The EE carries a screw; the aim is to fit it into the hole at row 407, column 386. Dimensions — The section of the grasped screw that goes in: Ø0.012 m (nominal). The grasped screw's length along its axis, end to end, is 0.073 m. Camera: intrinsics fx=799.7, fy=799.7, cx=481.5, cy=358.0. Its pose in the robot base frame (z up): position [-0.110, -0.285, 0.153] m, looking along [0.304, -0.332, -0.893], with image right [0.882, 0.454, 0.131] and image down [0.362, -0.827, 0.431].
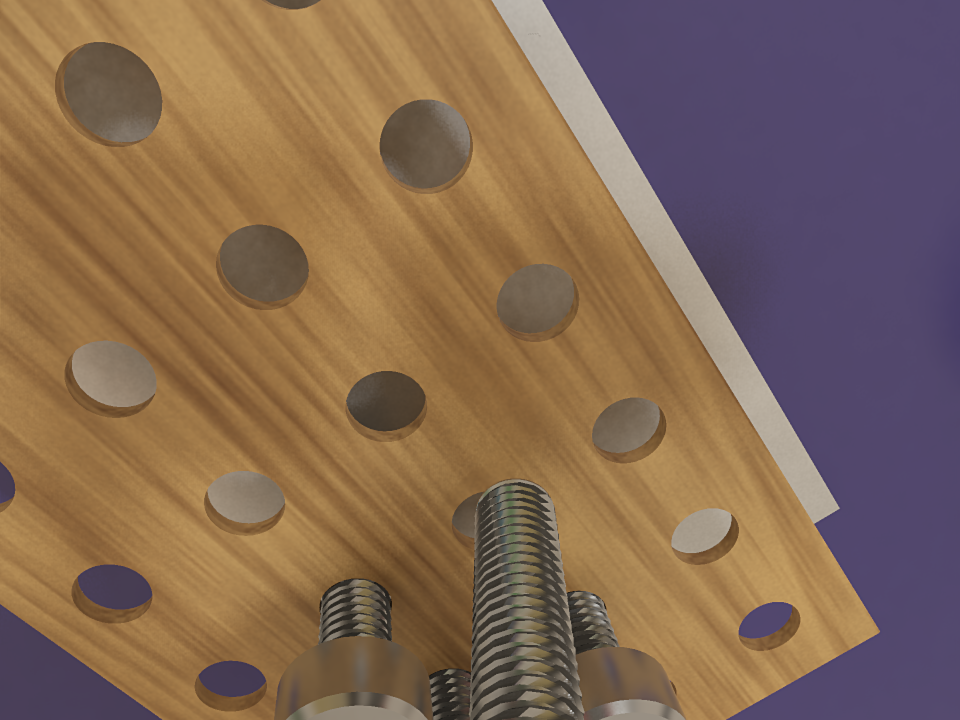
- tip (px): (515, 511)
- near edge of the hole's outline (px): (379, 371)
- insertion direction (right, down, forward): [-0.13, -0.43, 0.89]
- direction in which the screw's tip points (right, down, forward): [0.01, -0.37, 0.93]
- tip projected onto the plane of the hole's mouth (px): (502, 465)
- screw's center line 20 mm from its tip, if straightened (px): (542, 607)
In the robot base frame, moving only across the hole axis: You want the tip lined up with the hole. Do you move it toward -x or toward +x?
-x
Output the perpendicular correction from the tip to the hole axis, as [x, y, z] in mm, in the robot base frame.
[-21.4, 2.6, 0.0]
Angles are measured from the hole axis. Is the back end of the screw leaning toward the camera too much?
Yes
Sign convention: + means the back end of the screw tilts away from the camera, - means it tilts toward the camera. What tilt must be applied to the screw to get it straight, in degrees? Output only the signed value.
+5
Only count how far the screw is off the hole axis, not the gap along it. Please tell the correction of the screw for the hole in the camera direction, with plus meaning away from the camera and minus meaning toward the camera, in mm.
-14.3 mm
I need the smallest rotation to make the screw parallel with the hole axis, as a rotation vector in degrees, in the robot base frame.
[0, 9, 0]
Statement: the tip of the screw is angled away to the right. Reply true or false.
true
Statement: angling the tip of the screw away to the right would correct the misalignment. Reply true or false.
false
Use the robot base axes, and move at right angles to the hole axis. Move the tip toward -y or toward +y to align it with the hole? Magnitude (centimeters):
0.26 cm +y
